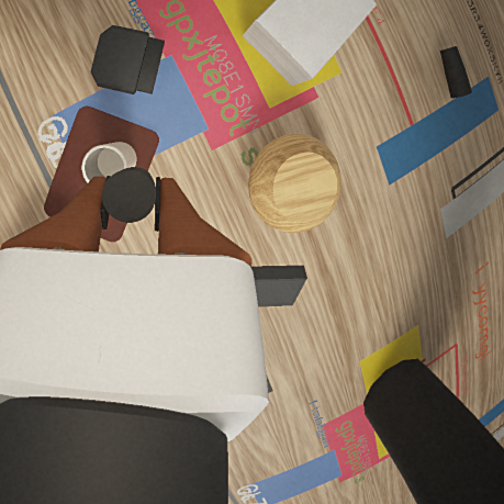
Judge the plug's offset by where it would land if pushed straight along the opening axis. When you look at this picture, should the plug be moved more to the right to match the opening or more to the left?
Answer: left
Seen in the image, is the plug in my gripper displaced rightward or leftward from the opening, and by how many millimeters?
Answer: Rightward, 15 mm
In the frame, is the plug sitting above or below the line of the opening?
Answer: Below
